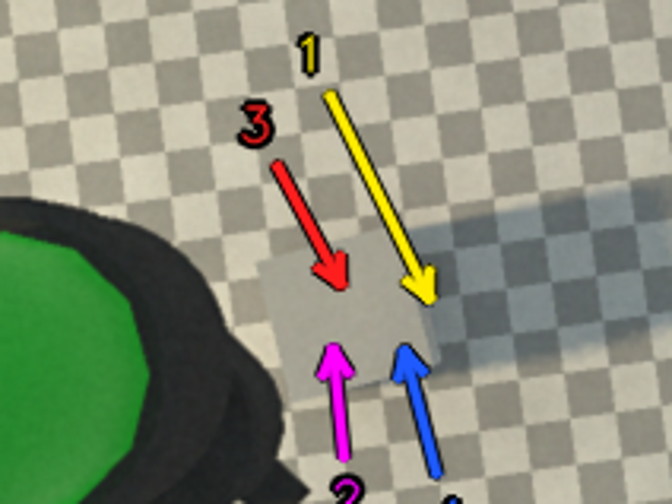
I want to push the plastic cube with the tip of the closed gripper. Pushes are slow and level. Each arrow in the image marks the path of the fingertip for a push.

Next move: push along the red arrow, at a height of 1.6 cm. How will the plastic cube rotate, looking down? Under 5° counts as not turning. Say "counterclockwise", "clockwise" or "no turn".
no turn
